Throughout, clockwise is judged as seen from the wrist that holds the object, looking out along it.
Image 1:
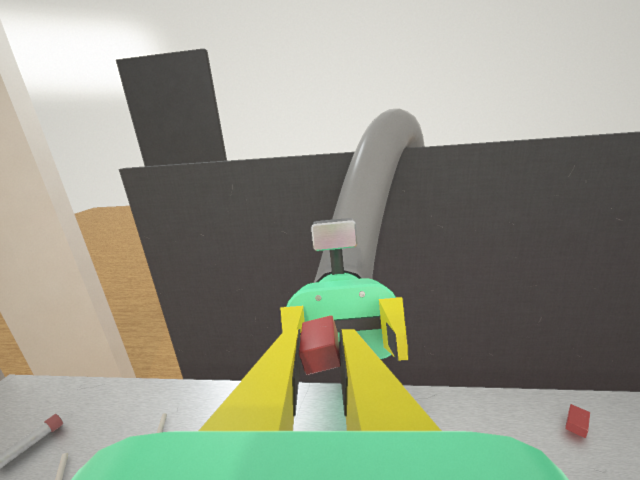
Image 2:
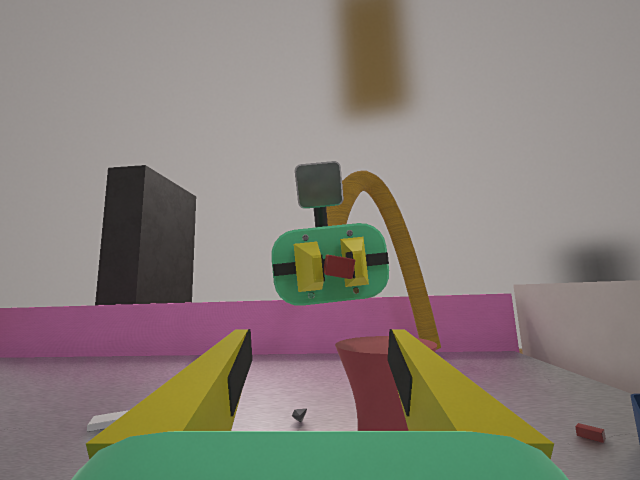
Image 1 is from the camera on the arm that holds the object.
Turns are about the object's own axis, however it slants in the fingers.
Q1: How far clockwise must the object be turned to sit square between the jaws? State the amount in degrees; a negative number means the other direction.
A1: 16
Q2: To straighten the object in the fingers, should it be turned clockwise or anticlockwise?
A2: clockwise
